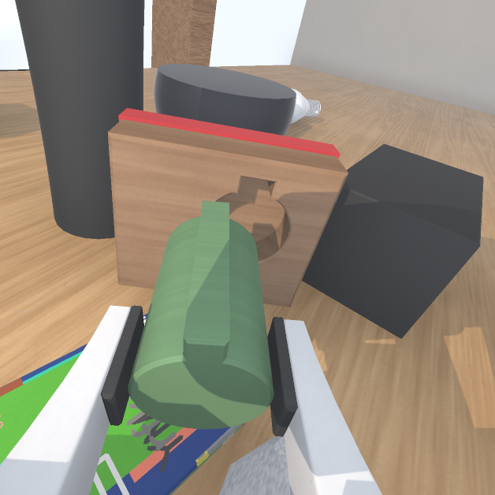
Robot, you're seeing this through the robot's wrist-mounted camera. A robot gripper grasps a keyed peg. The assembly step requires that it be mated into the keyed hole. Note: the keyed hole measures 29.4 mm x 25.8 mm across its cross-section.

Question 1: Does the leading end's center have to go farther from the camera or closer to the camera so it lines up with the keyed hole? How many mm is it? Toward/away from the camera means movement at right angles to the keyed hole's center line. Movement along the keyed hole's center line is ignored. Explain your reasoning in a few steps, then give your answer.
Leading end at (211, 252), keyed hole at (246, 231)
Gap along the axis ≈ 15.1 mm
Pushed straight in, it lands at (214, 220)
Its miss has a component of 10.1 px closer to the camera
Scale that way ≈ 2.85 px/mm
Offset = 10.1 / 2.85 = 3.5 mm
Answer: 3.5 mm farther
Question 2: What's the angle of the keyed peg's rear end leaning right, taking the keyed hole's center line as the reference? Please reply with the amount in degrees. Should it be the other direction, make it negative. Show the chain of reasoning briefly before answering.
Leading end at (211, 252)
30 mm back along its center line: (203, 362)
If it were straight, that would be at (201, 361)
The difference has a component of 2.3 px right
At about 5.82 px/mm, that's 2.3 / 5.82 = 0.4 mm
Its rear end leans asin(0.4 / 30) = 1° that way, so its leading end points left
Answer: 1
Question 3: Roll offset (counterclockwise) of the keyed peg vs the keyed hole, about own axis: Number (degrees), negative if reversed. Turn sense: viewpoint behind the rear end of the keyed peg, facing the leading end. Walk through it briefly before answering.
Across its leading end, its midline runs from (169, 249) to (253, 256)
Matched to the keyed hole, that would run from (169, 246) to (253, 258)
So it's rolled about 4° counterclockwise
Answer: 4
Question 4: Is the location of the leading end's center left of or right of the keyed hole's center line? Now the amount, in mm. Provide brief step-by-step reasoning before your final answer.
Leading end at (211, 252), keyed hole at (246, 231)
Gap along the axis ≈ 15.1 mm
Pushed straight in, it lands at (214, 220)
Its miss has a component of 31.4 px left
Scale that way ≈ 3.41 px/mm
Offset = 31.4 / 3.41 = 9.2 mm
Answer: 9.2 mm left
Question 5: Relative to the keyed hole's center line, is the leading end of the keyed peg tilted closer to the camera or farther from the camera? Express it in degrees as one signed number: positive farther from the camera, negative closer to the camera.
0
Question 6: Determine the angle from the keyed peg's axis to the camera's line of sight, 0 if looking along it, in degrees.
39
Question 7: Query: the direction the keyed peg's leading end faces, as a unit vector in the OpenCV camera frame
[0.01, -0.61, 0.80]
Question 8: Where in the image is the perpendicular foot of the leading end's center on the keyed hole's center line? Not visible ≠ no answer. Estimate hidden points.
(247, 264)
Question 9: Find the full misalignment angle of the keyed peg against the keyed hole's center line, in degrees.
1
